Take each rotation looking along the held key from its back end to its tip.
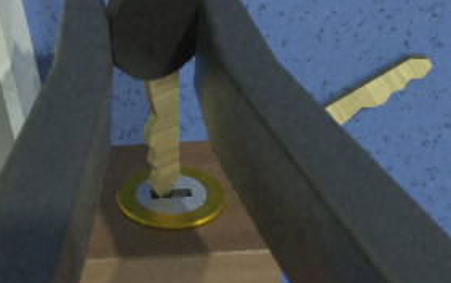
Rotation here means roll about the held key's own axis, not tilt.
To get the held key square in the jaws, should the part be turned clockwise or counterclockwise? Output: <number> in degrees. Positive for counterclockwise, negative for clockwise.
-31.0
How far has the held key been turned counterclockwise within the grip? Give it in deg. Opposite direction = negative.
31.0
